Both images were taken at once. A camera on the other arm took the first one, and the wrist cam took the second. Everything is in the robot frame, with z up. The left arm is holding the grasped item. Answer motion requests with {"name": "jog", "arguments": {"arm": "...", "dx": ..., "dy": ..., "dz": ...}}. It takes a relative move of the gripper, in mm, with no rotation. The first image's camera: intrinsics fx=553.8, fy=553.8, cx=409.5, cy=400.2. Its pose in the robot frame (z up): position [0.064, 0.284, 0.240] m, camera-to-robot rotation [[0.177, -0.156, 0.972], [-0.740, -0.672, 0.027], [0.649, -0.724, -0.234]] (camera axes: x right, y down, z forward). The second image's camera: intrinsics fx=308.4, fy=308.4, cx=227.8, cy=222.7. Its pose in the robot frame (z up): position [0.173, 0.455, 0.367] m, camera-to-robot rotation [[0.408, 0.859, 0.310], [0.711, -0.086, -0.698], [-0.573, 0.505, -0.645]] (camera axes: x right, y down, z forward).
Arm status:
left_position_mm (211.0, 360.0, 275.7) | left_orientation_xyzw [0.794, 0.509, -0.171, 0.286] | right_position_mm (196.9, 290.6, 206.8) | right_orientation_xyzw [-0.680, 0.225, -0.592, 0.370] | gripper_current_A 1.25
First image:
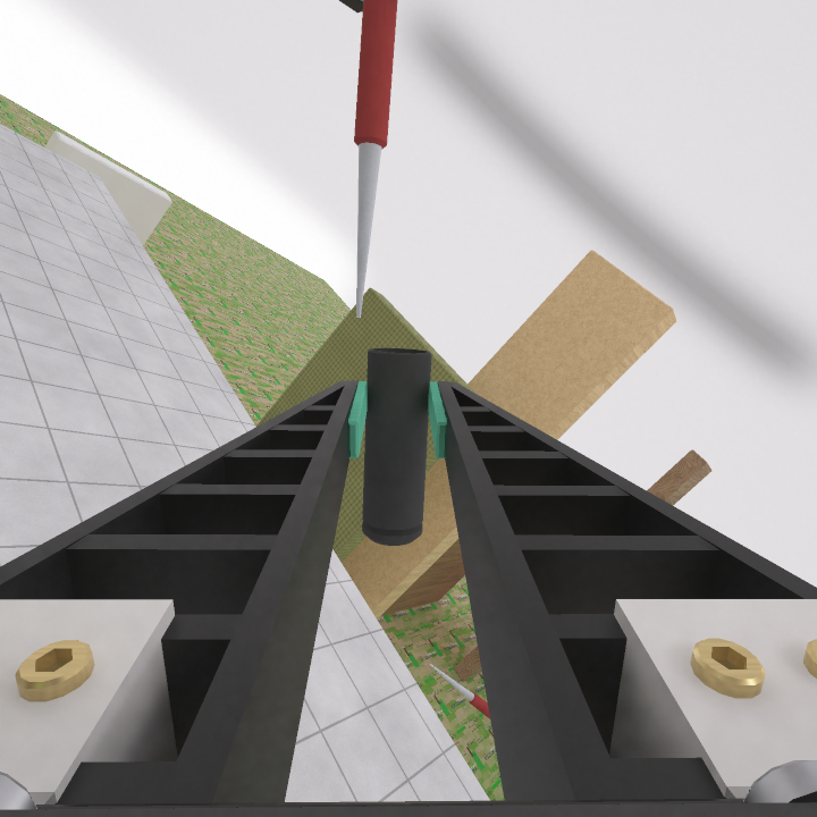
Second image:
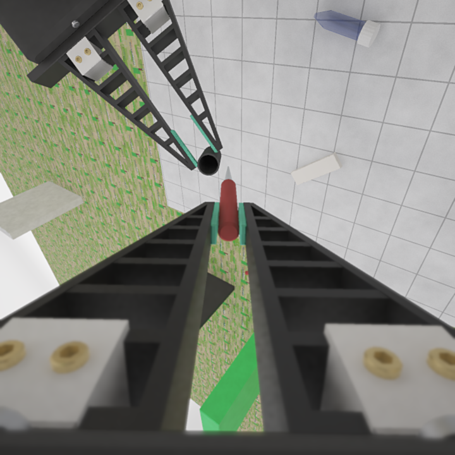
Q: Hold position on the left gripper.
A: {"name": "jog", "arguments": {"arm": "left", "dx": 0.0, "dy": 0.0, "dz": 0.0}}
